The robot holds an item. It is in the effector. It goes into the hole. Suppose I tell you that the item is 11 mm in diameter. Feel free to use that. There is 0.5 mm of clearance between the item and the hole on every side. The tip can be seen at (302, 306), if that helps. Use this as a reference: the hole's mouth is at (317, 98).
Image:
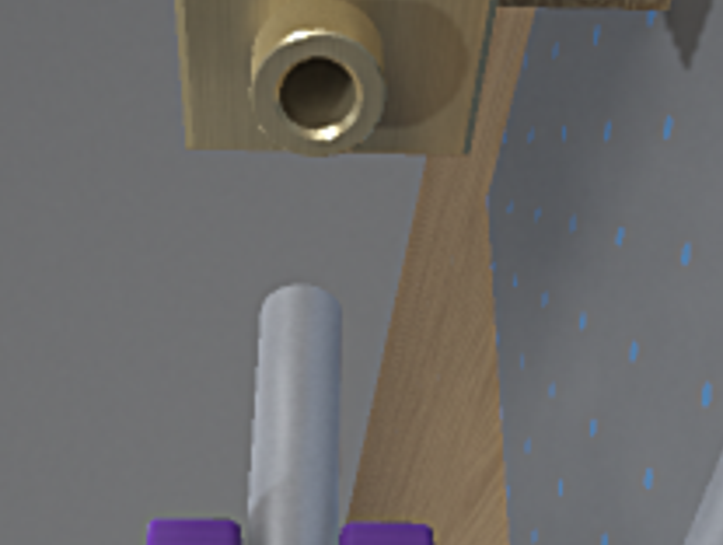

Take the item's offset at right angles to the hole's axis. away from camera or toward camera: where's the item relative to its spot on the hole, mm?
away from camera, 1.8 mm

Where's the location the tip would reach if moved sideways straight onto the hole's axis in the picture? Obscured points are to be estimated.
(317, 296)

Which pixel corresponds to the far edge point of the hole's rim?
(317, 133)

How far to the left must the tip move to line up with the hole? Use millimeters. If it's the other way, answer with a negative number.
-2.1

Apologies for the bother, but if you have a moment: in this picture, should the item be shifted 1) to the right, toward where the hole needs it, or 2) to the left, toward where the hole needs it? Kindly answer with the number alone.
1

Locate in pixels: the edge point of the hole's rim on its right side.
(356, 98)

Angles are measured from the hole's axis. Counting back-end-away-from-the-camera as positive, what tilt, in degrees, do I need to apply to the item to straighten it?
-2.8 degrees

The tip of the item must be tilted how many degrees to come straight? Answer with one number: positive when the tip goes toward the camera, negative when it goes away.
-2.8°

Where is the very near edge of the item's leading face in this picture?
(302, 285)

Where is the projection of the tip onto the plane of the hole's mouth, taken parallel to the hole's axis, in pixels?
(304, 109)

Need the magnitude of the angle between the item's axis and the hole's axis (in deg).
3.1 degrees
